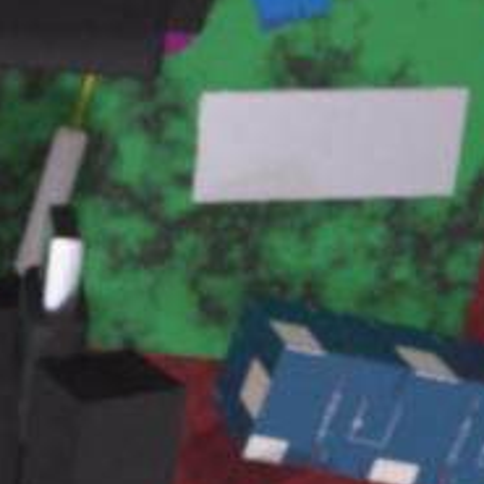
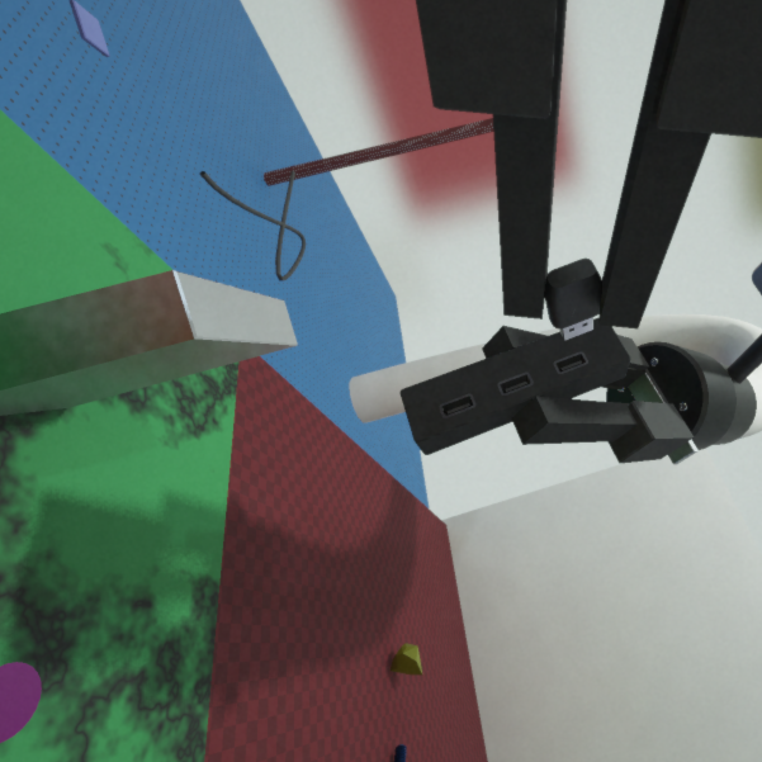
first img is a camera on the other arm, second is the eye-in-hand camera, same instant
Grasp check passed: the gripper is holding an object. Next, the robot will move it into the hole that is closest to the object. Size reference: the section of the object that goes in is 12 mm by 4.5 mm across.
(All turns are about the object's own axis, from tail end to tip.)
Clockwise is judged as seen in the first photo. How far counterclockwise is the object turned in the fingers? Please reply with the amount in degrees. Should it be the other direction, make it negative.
-26
